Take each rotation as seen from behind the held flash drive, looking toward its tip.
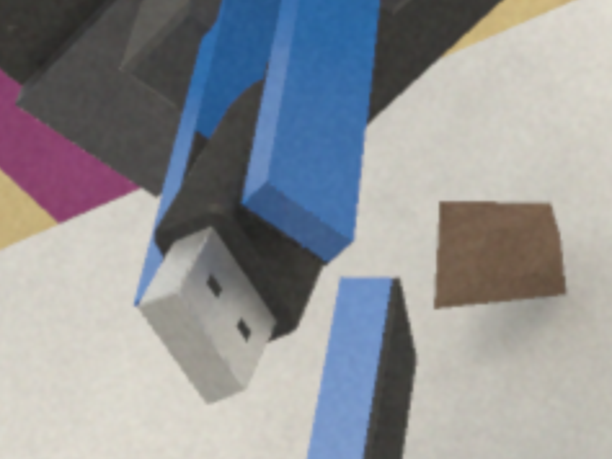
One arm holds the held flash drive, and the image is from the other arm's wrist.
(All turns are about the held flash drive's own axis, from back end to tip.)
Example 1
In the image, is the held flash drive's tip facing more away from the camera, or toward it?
toward
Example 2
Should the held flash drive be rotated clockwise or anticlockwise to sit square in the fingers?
clockwise
